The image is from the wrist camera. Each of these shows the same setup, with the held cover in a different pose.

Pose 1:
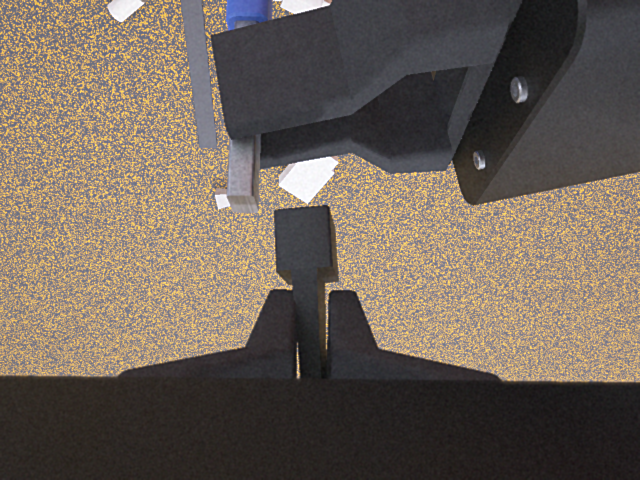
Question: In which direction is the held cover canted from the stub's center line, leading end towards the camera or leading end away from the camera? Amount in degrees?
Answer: 0°

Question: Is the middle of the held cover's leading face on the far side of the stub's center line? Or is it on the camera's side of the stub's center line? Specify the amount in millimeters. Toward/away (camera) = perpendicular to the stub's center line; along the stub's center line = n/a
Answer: 1.7 mm to the far side
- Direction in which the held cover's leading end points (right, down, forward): [-0.06, -0.97, 0.25]

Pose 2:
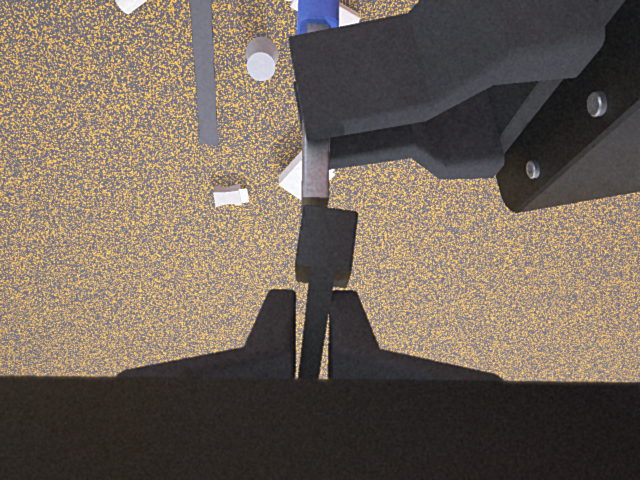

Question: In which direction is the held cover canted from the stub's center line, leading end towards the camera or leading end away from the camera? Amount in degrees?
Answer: 1° away

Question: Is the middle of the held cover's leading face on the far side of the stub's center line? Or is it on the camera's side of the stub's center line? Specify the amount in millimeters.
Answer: 2.7 mm to the far side
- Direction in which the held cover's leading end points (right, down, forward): [0.13, -0.96, 0.27]

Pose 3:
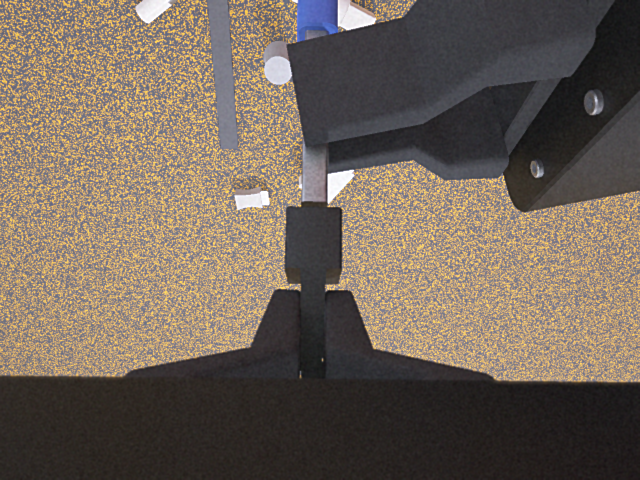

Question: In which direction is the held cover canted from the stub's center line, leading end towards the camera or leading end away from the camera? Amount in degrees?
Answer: 0°

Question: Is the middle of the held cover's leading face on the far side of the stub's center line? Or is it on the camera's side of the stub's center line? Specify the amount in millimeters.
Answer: 0.0 mm
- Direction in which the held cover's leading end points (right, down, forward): [0.01, -0.97, 0.25]

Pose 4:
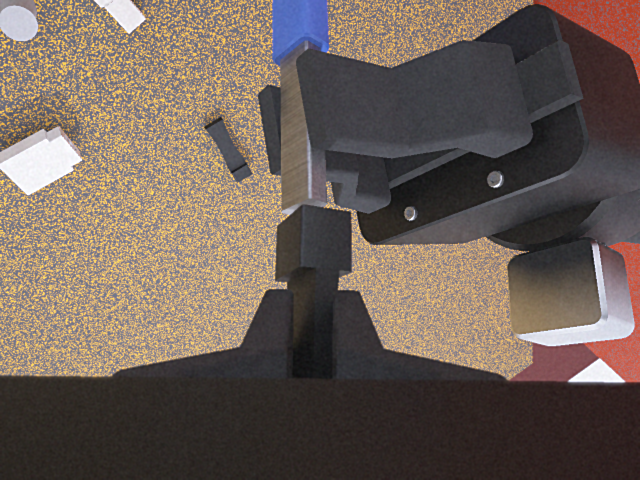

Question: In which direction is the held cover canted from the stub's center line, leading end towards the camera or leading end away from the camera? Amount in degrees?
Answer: 3° towards

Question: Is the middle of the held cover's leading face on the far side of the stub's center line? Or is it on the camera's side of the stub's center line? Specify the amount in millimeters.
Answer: 4.9 mm to the camera's side
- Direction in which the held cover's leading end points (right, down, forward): [0.01, -0.97, 0.25]

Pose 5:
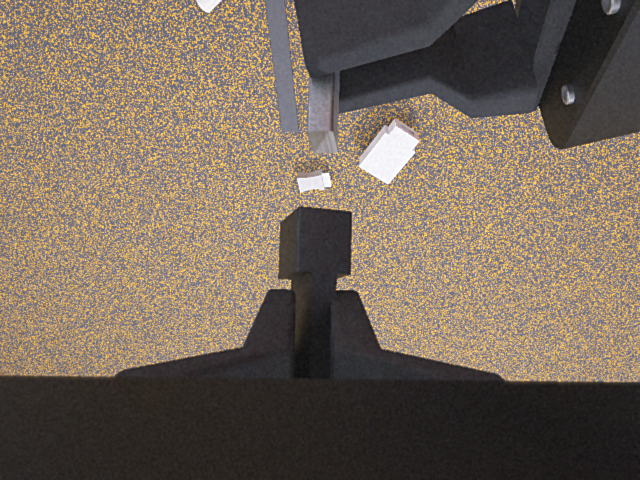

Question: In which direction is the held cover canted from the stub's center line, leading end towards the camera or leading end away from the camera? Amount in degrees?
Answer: 5° towards

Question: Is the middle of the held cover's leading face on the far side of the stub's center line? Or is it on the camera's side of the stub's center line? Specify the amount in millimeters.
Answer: 1.4 mm to the far side
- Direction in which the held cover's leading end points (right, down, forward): [0.02, -0.99, 0.15]

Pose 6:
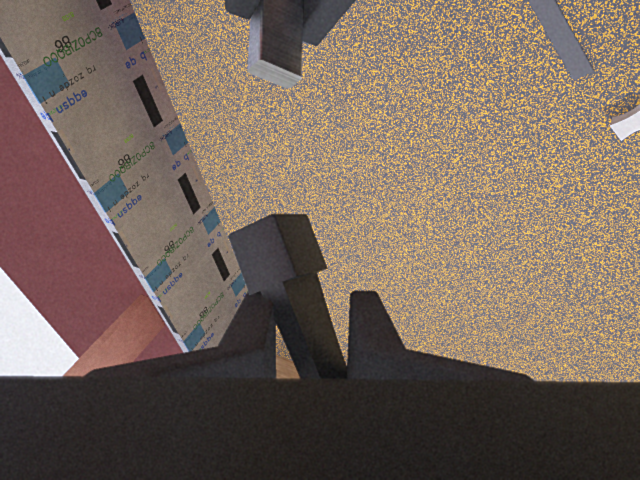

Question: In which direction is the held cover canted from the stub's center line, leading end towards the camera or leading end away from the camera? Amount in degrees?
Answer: 7° towards

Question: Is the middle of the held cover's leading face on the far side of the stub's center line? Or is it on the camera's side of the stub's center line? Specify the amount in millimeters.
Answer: 7.6 mm to the far side
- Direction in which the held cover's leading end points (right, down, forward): [-0.36, -0.93, 0.08]

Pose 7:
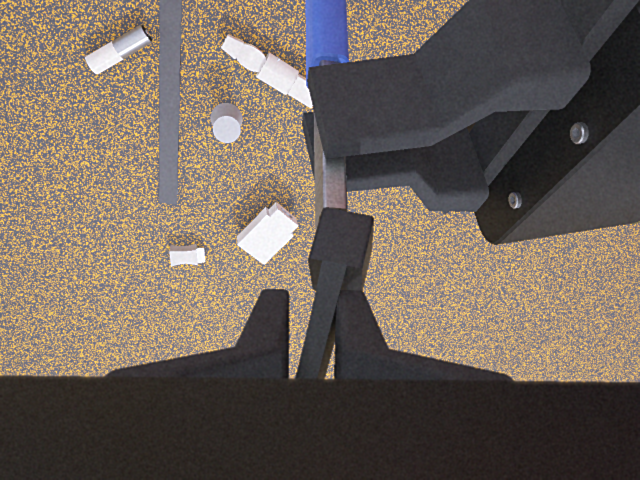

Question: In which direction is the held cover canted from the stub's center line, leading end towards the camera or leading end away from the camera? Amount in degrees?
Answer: 5° away

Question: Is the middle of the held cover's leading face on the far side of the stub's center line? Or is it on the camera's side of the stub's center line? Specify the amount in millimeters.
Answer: 1.0 mm to the far side
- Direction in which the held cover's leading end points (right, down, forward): [0.23, -0.86, 0.44]

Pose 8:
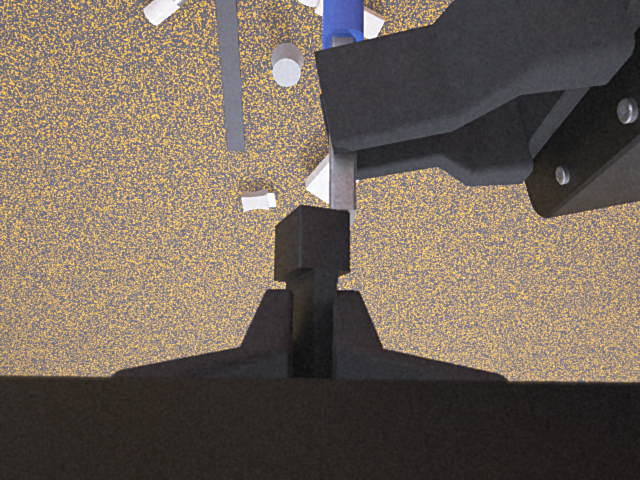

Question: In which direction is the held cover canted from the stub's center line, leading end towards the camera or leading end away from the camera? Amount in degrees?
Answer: 1° towards

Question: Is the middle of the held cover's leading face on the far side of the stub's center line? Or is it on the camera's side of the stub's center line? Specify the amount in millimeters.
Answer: 0.2 mm to the camera's side
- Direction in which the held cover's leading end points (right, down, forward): [0.00, -0.97, 0.24]
